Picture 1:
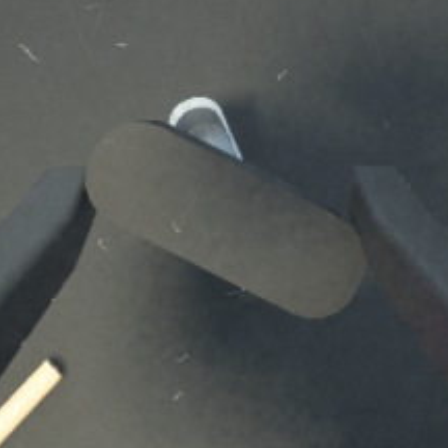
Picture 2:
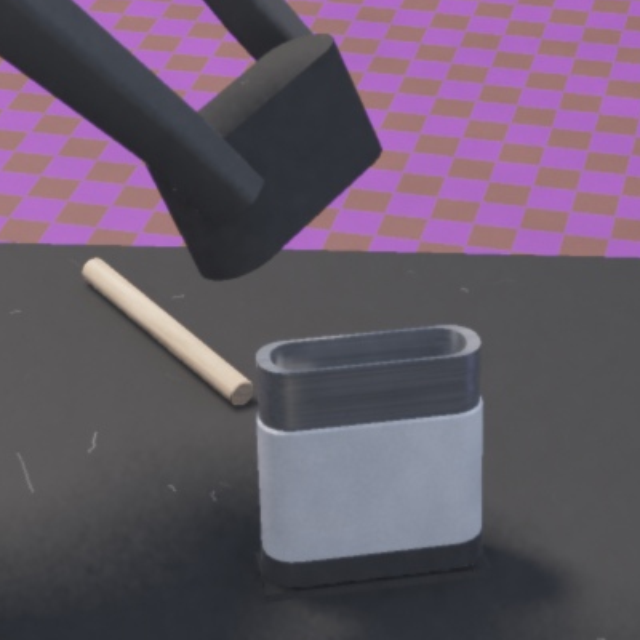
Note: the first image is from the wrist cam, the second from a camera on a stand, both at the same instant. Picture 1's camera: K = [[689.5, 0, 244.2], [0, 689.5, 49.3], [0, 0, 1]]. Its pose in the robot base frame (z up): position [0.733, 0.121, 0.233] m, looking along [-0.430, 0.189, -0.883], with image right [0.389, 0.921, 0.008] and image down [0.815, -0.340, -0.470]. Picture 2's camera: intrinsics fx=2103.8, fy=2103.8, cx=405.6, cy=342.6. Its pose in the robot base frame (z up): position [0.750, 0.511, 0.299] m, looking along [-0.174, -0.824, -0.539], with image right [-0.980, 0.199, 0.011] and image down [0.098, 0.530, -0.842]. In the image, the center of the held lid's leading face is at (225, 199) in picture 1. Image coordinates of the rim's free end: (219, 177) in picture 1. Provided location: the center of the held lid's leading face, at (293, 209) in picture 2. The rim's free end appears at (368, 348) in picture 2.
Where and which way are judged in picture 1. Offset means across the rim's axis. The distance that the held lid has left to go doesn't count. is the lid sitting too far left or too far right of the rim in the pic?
too far right
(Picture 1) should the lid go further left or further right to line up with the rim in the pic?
further left
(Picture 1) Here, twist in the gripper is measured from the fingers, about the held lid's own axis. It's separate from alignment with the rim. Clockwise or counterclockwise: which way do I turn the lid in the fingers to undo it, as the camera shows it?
counterclockwise
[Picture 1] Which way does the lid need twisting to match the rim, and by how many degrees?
Clockwise, 39.9°
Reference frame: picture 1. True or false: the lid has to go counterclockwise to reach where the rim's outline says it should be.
False.
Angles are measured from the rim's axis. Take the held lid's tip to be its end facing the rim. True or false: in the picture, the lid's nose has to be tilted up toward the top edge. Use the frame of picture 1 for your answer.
False
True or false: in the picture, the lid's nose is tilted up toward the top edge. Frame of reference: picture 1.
True
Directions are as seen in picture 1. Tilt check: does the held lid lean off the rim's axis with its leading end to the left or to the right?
Left
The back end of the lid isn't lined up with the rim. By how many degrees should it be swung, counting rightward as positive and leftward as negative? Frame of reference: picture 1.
-6.1°
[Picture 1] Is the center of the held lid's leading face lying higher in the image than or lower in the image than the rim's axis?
Lower
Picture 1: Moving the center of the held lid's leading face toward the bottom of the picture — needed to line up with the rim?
No
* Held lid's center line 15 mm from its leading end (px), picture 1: (225, 209)
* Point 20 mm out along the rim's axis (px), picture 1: (210, 155)
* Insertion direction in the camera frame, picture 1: [0.08, 0.43, 0.90]
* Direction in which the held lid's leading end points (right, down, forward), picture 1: [-0.03, 0.09, 1.00]
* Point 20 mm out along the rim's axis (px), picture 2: (367, 264)
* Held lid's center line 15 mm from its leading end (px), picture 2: (264, 148)
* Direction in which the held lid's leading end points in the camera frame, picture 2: [0.37, 0.81, 0.45]
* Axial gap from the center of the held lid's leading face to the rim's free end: 3.36 cm
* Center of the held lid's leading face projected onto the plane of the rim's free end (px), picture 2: (298, 354)
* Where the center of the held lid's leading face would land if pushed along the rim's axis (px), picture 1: (239, 231)
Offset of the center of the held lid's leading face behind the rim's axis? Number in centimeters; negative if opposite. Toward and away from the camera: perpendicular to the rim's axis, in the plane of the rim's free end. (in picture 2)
-0.17
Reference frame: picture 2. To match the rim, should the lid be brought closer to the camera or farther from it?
Farther
